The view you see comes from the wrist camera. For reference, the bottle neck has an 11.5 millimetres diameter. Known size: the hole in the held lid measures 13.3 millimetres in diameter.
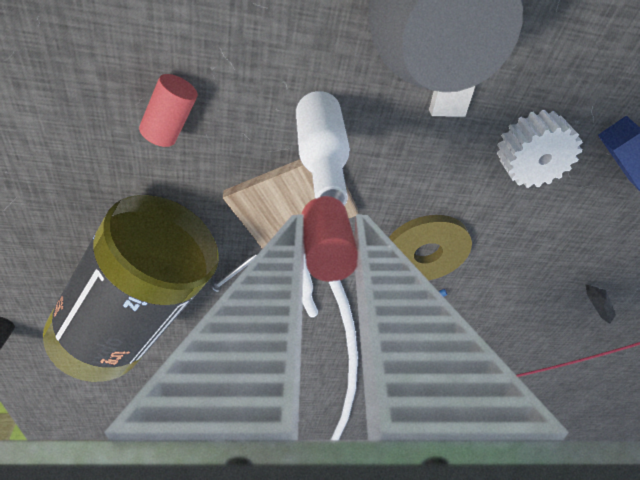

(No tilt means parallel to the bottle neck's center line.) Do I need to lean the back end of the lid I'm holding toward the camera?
No.

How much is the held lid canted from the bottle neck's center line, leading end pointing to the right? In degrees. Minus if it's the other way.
-2.0

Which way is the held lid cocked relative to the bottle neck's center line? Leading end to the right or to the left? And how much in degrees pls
left, 2.0°
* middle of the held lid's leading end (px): (324, 216)
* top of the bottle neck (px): (331, 199)
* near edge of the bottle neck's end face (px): (330, 186)
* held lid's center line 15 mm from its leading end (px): (328, 240)
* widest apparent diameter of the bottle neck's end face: 32 px
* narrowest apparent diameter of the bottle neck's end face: 25 px
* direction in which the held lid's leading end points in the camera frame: [-0.09, -0.56, 0.83]
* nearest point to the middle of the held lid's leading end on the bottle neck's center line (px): (334, 215)
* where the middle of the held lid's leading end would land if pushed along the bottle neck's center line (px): (322, 199)
